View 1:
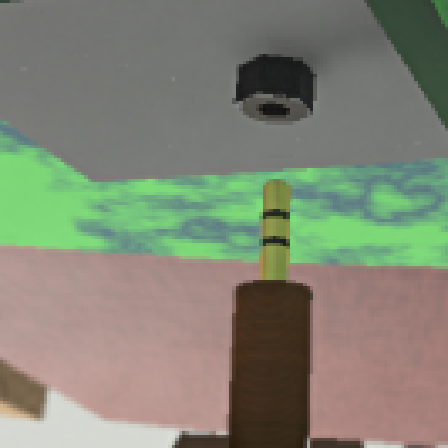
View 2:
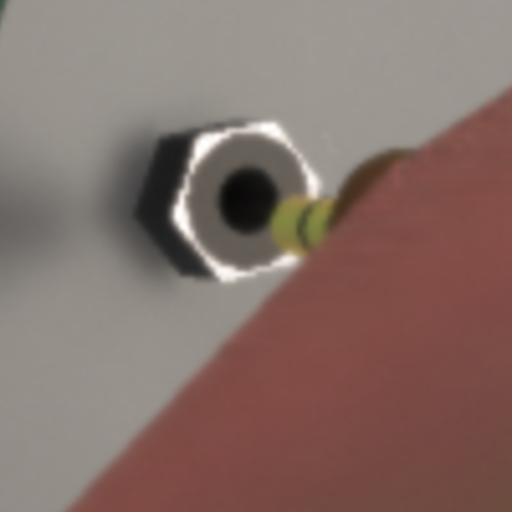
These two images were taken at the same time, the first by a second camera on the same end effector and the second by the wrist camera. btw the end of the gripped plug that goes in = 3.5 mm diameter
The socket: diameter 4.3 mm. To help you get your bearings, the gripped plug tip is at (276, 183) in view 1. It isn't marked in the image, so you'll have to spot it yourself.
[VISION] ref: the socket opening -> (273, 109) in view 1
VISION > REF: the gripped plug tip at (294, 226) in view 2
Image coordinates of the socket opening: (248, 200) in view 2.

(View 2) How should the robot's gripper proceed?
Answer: Tilt the gripped plug's back end 4.0 degrees away from the camera, pivoting on its leading end. Shift the gripped plug 1.4 mm up in the image and 2.7 mm away from the camera. Then push it straight in.
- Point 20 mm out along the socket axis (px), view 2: (415, 209)
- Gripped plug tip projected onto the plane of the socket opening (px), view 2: (207, 220)
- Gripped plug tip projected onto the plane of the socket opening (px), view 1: (284, 101)
